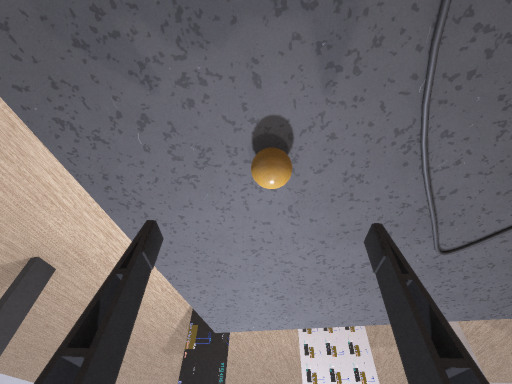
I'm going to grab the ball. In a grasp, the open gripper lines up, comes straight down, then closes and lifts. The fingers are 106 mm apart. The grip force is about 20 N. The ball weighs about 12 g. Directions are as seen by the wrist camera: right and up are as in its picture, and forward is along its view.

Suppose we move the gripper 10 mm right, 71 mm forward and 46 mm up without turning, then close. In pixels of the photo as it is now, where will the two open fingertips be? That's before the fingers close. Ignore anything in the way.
(205, 157) and (341, 158)

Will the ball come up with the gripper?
Yes

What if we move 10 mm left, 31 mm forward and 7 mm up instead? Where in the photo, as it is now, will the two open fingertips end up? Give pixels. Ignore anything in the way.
(162, 211) and (330, 213)

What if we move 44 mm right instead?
(245, 229) and (454, 232)

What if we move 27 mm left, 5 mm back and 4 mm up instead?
(102, 223) and (316, 226)

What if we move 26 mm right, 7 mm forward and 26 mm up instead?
(213, 179) and (410, 181)

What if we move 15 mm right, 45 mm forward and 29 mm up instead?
(206, 178) and (361, 179)

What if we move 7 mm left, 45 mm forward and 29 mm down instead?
(173, 261) and (328, 264)

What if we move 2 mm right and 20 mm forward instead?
(175, 224) and (356, 227)

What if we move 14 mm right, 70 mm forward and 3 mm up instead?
(211, 212) and (347, 214)
